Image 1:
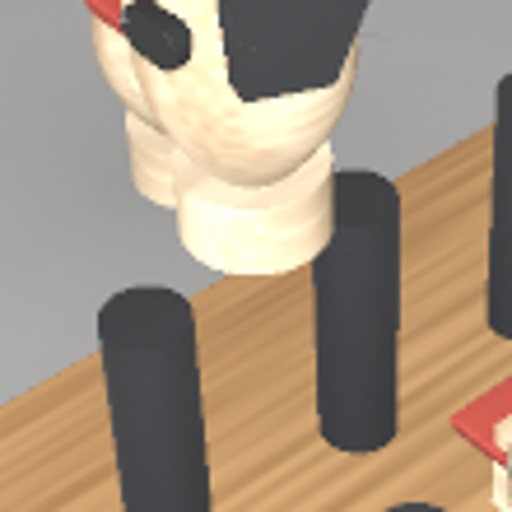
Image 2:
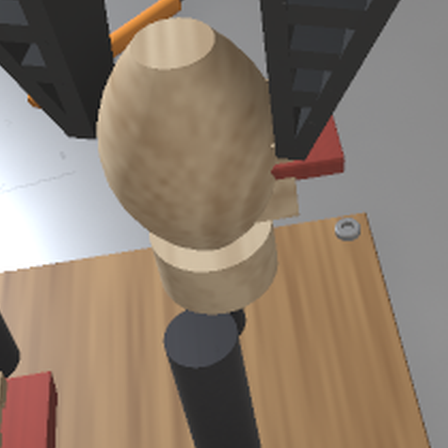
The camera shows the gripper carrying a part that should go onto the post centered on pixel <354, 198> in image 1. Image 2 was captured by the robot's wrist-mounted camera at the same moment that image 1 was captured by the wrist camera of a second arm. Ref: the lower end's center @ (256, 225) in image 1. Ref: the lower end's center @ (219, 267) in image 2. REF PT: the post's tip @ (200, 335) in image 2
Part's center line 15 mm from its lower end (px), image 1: (251, 134)
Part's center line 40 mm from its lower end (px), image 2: (181, 85)
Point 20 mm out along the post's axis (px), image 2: (180, 254)
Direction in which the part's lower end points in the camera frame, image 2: [0.05, 0.72, 0.69]
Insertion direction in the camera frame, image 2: [0.05, 0.72, 0.69]
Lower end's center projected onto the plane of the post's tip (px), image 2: (219, 267)
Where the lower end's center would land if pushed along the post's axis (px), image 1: (256, 225)
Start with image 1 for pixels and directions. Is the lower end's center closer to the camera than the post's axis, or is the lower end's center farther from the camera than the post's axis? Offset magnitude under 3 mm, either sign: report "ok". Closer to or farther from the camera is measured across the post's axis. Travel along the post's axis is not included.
Closer
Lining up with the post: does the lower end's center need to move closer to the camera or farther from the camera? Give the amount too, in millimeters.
Farther, 5.0 mm
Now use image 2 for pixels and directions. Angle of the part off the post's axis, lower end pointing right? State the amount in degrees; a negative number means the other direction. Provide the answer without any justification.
0
